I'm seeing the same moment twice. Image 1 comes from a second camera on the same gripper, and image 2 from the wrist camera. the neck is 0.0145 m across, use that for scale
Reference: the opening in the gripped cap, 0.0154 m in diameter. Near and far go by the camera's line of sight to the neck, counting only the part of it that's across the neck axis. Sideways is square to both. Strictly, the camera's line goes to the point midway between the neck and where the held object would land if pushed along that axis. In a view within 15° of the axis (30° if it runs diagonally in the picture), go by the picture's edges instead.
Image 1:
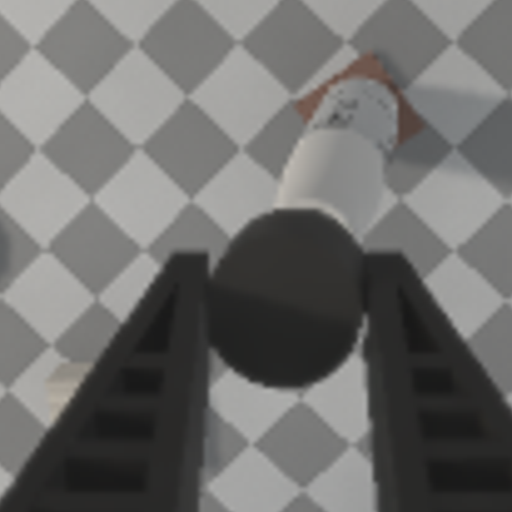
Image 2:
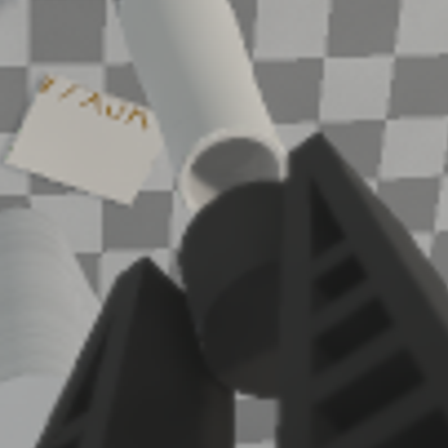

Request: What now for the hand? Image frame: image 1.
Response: It's lined up and straight, so slide it straight on.
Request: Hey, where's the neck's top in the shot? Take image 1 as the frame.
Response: (308, 248)
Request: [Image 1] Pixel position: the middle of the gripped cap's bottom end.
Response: (295, 279)
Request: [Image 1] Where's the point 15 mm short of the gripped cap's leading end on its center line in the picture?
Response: (282, 312)
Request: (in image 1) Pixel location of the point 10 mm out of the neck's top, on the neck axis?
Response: (301, 267)
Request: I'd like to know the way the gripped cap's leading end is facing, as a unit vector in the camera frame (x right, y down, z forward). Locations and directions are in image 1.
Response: [0.11, -0.16, 0.98]
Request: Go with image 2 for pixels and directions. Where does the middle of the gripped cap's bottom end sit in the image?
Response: (261, 249)
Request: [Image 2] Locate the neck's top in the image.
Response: (234, 178)
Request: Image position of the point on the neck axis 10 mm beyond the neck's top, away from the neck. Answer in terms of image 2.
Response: (250, 221)
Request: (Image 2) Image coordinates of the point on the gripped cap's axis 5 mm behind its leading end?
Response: (271, 274)
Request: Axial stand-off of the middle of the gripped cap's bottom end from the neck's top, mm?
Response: 16 mm
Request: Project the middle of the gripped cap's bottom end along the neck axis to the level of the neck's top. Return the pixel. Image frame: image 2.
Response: (234, 177)
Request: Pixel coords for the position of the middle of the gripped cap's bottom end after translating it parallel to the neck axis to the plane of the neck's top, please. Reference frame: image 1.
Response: (307, 248)
